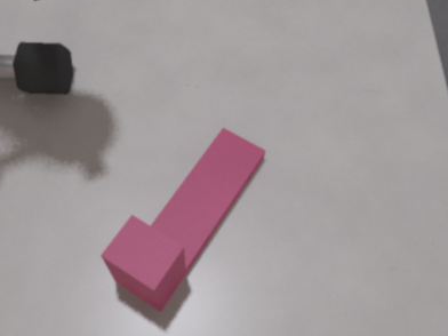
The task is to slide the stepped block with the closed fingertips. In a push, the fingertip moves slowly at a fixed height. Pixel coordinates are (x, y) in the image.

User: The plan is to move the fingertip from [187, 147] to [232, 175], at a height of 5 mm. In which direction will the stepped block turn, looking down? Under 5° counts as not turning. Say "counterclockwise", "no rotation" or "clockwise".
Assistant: clockwise
